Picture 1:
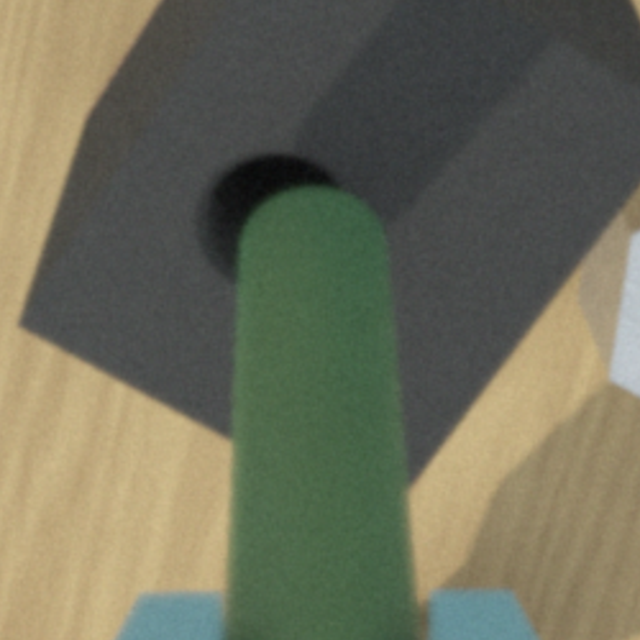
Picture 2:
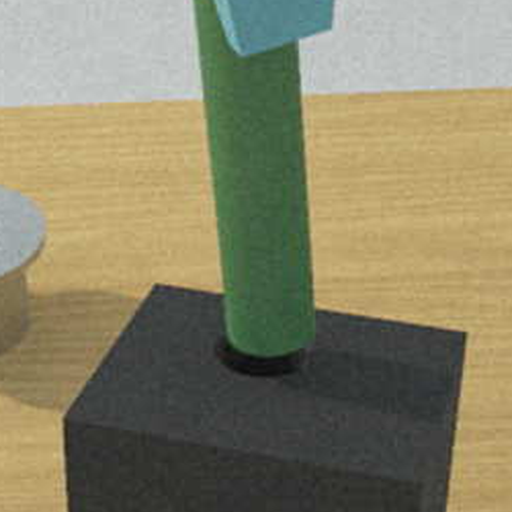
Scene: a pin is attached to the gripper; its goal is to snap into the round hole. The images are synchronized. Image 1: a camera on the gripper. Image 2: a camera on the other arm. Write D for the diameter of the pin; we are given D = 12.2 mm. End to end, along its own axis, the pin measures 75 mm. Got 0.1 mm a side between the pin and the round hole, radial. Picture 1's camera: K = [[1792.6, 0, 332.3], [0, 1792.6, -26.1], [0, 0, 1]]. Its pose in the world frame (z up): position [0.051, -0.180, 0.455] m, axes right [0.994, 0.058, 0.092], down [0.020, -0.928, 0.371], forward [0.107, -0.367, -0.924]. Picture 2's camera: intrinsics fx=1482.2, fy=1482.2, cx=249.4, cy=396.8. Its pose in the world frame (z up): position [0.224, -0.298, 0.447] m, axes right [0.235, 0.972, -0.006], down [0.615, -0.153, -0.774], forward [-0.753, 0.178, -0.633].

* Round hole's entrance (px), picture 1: (276, 223)
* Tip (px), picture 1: (313, 250)
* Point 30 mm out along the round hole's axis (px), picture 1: (264, 414)
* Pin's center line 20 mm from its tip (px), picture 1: (317, 403)
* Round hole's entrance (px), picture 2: (263, 350)
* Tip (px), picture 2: (272, 330)
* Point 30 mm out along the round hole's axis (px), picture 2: (270, 154)
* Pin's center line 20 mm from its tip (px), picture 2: (261, 202)
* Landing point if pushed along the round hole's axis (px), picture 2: (270, 362)
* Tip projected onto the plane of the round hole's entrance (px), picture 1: (314, 222)
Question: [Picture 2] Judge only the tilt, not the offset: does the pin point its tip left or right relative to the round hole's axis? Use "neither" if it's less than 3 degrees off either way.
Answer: Right
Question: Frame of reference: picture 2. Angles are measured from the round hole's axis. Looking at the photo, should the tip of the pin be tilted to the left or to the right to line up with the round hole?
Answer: To the left.
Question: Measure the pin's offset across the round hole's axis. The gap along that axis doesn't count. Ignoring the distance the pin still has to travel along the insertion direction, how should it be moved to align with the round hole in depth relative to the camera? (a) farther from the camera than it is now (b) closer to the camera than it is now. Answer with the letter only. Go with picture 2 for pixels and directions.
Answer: a
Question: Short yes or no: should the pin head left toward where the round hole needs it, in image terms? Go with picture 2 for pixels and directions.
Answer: Yes
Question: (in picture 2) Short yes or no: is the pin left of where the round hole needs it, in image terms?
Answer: No
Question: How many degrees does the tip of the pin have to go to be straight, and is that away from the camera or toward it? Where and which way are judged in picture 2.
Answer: 3°, toward the camera
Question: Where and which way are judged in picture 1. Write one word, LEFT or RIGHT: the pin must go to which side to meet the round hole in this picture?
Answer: LEFT
